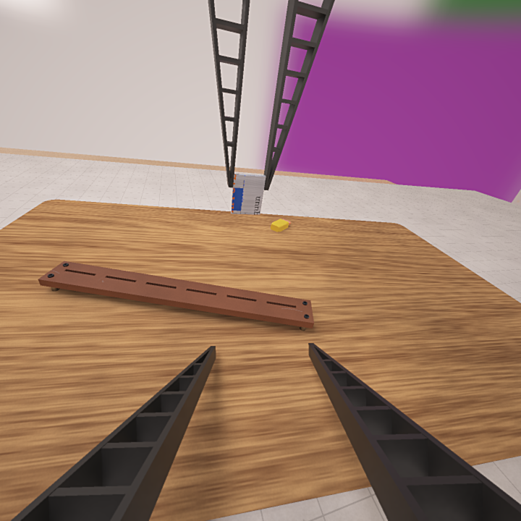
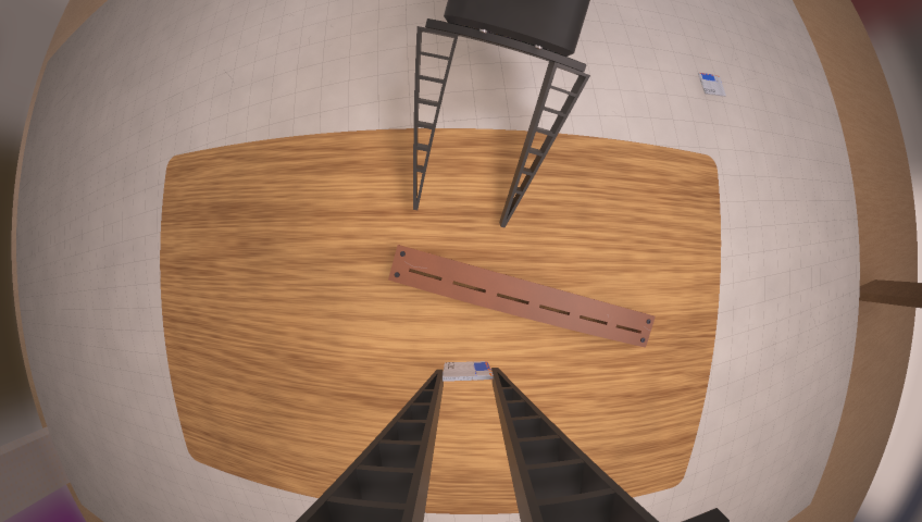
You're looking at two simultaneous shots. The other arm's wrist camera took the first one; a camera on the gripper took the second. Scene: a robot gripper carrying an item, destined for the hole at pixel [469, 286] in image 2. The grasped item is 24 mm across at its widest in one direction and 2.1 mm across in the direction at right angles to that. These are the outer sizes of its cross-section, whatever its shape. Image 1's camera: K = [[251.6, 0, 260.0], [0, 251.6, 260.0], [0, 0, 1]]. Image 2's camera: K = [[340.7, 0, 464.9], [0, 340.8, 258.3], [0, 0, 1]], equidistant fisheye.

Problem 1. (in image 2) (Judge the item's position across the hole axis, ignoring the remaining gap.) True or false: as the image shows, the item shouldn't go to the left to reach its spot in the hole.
True
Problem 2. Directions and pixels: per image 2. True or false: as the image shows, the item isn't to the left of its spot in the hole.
False
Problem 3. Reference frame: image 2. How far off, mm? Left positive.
2.6 mm
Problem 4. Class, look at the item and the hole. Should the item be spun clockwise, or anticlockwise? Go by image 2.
clockwise
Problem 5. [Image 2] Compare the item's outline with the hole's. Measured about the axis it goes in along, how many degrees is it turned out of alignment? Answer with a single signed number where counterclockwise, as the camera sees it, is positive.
+17 degrees
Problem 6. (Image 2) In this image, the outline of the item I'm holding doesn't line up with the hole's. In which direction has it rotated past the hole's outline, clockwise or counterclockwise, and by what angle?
Counterclockwise, 17°.
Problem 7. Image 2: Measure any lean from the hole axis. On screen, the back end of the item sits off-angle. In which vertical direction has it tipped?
Up
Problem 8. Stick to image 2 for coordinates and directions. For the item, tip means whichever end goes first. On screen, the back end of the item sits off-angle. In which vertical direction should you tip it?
Down
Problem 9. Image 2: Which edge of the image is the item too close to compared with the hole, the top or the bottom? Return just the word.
bottom
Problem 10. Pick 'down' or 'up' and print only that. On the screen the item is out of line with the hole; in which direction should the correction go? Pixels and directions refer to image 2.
up
